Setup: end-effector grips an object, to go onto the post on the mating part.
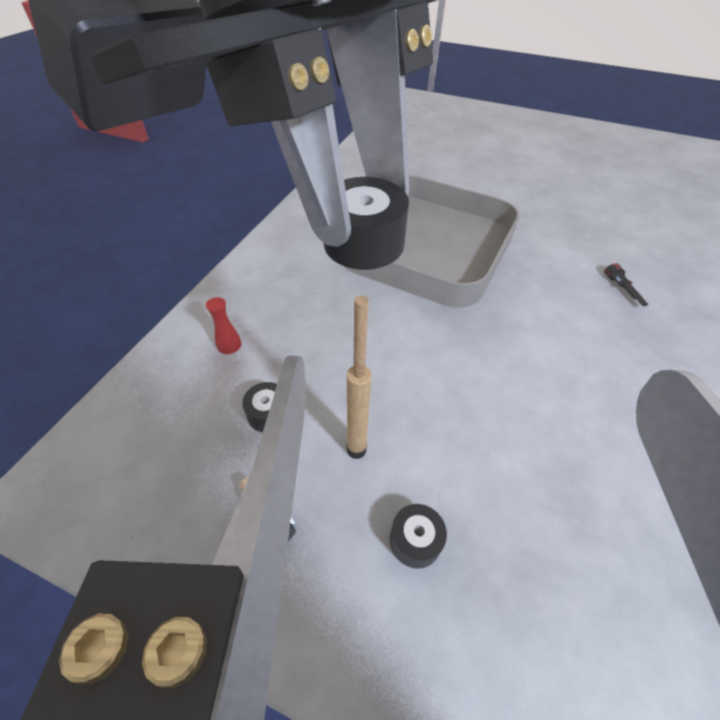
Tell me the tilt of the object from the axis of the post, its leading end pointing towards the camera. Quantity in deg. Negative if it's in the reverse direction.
-2
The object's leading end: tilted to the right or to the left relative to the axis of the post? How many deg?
Right, 1°
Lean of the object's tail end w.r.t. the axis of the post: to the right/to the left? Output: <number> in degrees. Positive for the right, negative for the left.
-1
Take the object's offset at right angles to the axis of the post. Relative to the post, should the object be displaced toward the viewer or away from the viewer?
Toward the viewer
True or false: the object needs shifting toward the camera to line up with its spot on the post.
True
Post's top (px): [361, 300]
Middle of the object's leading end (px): [364, 244]
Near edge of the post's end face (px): [361, 305]
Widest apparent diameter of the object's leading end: 80 px
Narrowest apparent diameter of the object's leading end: 51 px
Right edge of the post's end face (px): [368, 300]
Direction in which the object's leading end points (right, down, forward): [0.00, 0.60, 0.80]
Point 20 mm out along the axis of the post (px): [362, 264]
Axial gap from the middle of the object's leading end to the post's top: 28 mm
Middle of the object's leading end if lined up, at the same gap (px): [363, 248]
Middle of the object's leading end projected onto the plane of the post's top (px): [362, 296]
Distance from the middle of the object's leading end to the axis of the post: 3 mm
